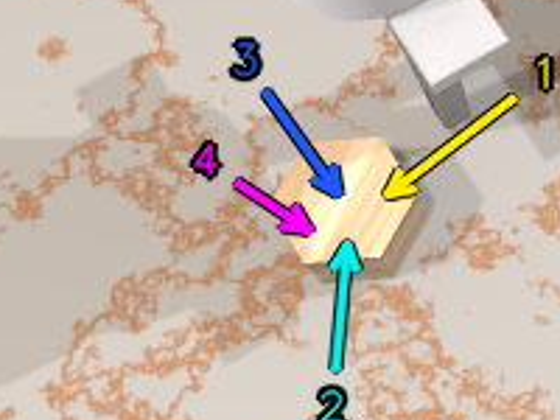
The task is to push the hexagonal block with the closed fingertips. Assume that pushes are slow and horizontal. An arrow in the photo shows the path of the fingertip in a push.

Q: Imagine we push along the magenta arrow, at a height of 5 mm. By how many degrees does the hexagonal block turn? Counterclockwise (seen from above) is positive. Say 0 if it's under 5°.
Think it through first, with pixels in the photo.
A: The push goes from (238, 183) to (308, 229).
In the photo, it goes mostly right.
The center of mass is at (351, 210). Projected to the push's height, it's at (355, 216).
The push's line passes below the center of mass.
Pushing right, below the center of mass, turns it counterclockwise.
Answer: 25
